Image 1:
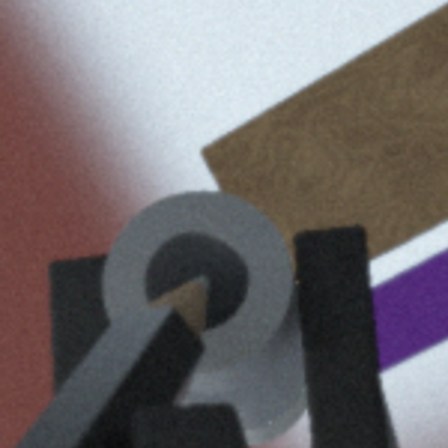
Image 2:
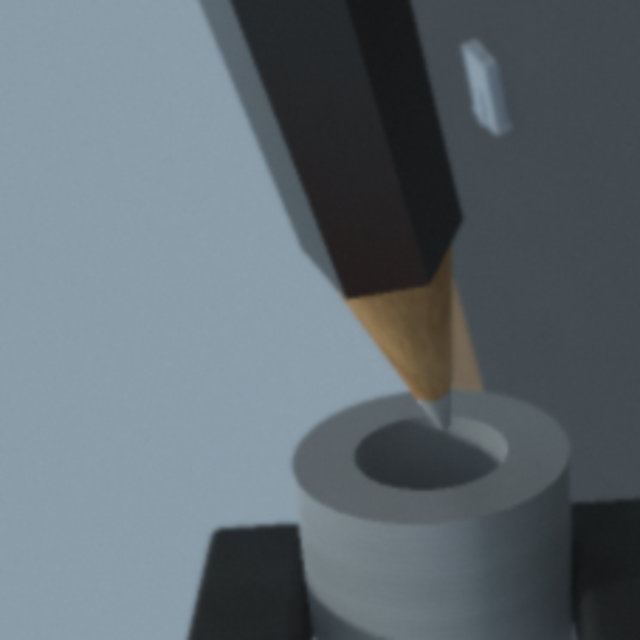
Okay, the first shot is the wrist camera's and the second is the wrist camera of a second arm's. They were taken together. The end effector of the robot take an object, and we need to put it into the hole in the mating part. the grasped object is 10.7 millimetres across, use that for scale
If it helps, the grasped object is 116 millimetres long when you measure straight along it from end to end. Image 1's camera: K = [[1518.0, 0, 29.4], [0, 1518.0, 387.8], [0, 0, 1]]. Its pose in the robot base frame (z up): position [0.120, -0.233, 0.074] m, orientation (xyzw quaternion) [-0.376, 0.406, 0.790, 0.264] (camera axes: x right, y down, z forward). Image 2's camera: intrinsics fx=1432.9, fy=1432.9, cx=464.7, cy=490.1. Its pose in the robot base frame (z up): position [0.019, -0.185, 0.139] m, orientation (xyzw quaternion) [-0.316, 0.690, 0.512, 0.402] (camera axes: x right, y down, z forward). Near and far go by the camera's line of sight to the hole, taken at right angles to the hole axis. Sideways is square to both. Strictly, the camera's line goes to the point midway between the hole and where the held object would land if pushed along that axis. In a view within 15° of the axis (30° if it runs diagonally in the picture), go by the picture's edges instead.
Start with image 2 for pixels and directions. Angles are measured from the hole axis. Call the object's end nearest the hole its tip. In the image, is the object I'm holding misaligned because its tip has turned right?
Yes

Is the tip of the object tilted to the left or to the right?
The tip is tilted to the right.

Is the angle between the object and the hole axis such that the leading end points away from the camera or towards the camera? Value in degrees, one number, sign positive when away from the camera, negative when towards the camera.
32

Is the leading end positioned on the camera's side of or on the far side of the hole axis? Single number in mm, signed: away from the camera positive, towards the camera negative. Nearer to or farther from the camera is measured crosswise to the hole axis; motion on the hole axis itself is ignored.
-0.8

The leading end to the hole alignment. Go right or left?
left

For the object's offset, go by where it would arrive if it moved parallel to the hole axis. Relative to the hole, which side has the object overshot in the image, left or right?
Right
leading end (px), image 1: [204, 280]
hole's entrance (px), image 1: [196, 281]
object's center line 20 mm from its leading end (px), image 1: [165, 336]
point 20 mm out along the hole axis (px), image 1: [172, 230]
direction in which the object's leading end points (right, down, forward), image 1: [0.30, -0.36, 0.88]
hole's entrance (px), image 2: [430, 451]
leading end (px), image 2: [444, 424]
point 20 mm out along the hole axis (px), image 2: [413, 213]
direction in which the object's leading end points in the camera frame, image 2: [0.15, 0.45, 0.88]
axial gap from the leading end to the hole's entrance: 2.8 mm
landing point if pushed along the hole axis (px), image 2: [446, 455]
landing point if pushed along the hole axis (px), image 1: [207, 286]

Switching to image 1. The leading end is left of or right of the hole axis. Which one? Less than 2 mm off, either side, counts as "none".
none

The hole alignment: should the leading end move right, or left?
left
